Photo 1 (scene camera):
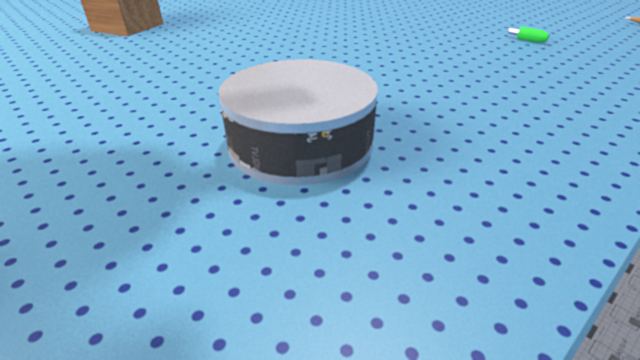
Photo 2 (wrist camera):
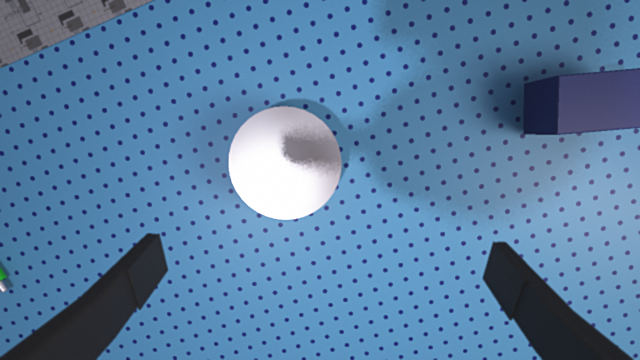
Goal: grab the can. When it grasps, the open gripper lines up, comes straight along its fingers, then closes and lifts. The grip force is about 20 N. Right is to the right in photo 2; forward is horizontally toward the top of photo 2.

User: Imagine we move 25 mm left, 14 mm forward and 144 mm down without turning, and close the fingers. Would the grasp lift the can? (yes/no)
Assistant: yes

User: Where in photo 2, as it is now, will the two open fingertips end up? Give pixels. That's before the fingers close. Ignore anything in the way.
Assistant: (225, 165) and (363, 168)

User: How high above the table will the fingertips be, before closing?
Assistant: 21 mm

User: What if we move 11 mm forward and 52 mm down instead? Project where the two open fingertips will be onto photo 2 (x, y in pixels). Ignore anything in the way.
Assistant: (215, 191) and (435, 195)

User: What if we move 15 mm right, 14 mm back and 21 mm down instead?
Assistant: (228, 265) and (493, 272)

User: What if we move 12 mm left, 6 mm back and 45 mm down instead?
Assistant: (188, 227) and (412, 232)

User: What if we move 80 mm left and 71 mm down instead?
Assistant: (90, 203) and (280, 207)
